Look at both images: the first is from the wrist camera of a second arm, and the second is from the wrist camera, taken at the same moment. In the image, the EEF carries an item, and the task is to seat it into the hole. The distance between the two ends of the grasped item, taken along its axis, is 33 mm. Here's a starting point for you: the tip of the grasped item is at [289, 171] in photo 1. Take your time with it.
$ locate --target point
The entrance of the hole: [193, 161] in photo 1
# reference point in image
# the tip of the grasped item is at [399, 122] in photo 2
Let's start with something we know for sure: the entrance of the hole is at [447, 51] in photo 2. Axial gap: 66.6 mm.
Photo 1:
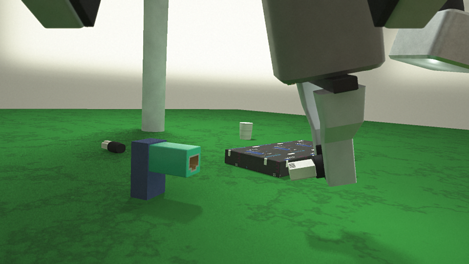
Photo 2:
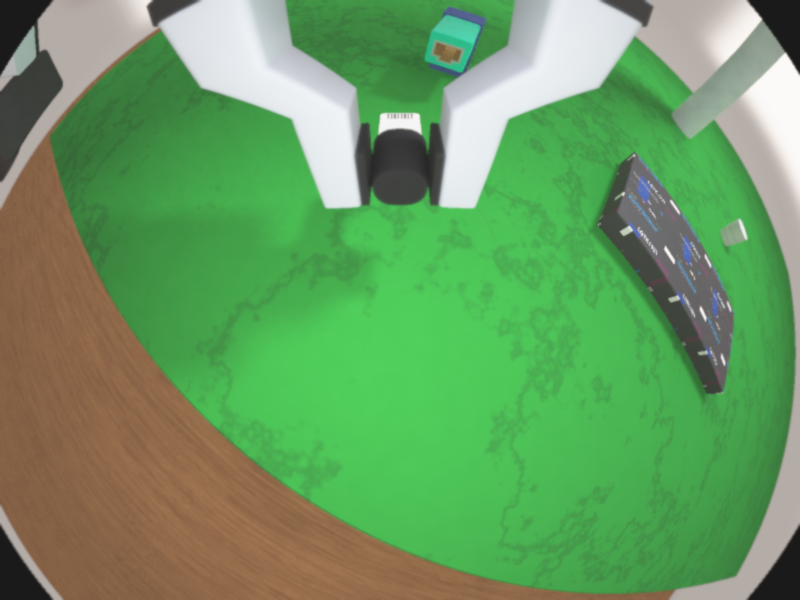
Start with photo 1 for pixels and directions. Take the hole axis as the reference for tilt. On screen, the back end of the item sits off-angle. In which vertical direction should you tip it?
Down

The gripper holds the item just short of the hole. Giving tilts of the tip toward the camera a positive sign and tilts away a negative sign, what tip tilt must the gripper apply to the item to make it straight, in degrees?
-13°

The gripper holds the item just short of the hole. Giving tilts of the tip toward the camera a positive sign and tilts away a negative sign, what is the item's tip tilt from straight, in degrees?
+13°

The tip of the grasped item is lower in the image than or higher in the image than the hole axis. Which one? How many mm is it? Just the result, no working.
Higher, 2.6 mm

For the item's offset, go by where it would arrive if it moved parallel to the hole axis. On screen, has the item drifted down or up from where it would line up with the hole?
Up

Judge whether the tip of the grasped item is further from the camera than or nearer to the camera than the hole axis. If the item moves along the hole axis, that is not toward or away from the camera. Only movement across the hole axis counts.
Nearer
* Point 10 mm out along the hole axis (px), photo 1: [206, 163]
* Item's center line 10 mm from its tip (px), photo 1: [305, 168]
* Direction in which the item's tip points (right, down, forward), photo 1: [-0.98, 0.17, 0.10]
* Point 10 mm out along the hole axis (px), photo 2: [442, 59]
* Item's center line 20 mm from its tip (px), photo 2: [399, 156]
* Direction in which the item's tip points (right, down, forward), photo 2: [0.00, -0.90, 0.44]
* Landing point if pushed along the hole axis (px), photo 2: [445, 45]
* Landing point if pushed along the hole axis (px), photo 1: [193, 157]

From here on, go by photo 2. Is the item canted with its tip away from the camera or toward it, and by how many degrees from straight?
Tip away from the camera, 17°

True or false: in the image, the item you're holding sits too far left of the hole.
True

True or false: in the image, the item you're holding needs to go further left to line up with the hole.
False

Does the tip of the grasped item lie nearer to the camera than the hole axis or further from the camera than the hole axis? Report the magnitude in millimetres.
Nearer, 2.7 mm
